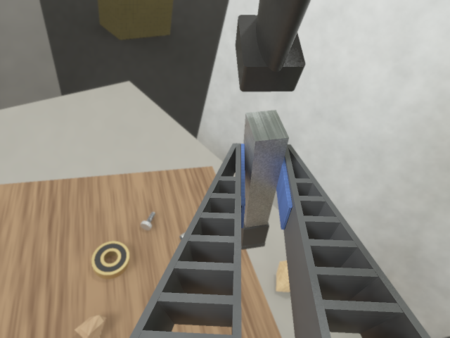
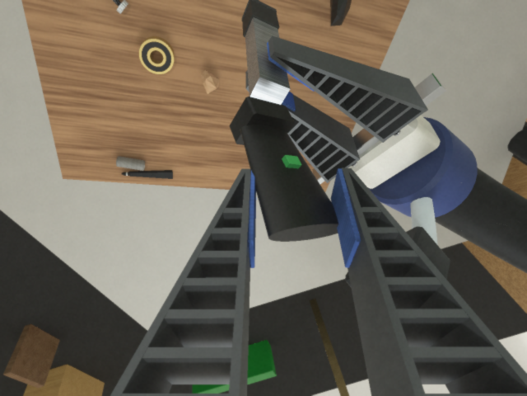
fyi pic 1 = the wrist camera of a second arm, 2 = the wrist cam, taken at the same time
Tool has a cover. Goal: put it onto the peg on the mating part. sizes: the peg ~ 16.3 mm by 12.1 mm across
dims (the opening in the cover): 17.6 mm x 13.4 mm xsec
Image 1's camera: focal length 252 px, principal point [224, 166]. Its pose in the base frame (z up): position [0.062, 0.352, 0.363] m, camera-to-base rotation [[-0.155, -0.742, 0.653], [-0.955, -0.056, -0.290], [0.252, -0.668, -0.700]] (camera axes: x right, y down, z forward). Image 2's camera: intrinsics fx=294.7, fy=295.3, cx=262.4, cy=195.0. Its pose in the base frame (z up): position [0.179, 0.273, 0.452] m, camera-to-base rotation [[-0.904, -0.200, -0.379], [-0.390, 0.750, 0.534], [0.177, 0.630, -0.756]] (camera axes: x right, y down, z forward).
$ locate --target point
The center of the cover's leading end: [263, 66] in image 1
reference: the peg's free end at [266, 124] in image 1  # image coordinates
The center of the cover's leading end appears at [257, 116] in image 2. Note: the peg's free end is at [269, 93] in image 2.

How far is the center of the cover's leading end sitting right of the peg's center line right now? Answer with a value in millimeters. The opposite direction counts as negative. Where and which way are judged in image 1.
-4
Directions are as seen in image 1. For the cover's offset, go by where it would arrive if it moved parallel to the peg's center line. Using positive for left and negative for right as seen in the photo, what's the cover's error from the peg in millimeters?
+4 mm
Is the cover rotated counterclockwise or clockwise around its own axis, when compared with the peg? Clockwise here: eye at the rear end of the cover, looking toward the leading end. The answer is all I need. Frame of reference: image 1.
Clockwise
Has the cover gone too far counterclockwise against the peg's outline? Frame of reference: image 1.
No
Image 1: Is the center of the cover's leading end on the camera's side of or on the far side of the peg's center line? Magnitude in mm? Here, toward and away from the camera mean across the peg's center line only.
6 mm to the far side
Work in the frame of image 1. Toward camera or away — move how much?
6 mm toward the camera.
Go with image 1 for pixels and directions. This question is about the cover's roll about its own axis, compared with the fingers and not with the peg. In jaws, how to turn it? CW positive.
-32°
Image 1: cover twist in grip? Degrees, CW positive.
+32°
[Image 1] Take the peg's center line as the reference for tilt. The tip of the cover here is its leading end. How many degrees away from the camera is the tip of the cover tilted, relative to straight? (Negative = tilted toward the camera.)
16°
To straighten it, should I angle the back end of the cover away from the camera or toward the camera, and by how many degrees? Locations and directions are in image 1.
Away from the camera, 16 degrees
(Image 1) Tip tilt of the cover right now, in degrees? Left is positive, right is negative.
+6°
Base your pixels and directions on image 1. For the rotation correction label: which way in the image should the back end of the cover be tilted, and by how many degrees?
Left, 6°
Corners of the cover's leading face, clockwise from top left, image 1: [234, 43], [284, 43], [295, 92], [239, 92]
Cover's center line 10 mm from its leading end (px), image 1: [270, 39]
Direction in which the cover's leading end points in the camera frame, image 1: [-0.05, 0.42, 0.91]
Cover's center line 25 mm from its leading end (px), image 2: [277, 159]
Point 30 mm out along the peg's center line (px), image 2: [275, 135]
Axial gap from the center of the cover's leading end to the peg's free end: 19 mm
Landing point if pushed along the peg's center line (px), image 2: [255, 90]
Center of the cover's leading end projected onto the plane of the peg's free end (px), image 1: [258, 113]
